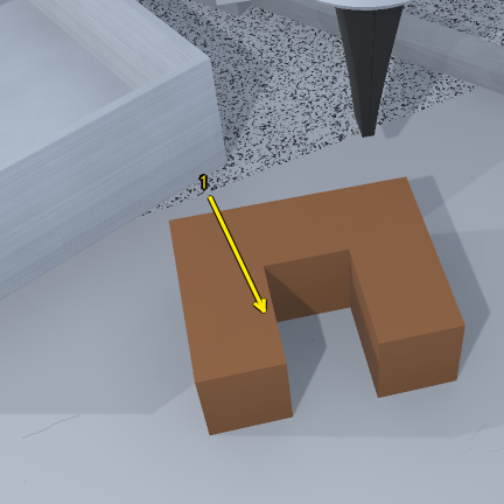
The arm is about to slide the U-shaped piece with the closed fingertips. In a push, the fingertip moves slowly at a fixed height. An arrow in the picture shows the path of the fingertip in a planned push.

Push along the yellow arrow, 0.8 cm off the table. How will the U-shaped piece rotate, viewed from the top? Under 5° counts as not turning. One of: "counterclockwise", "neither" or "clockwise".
counterclockwise
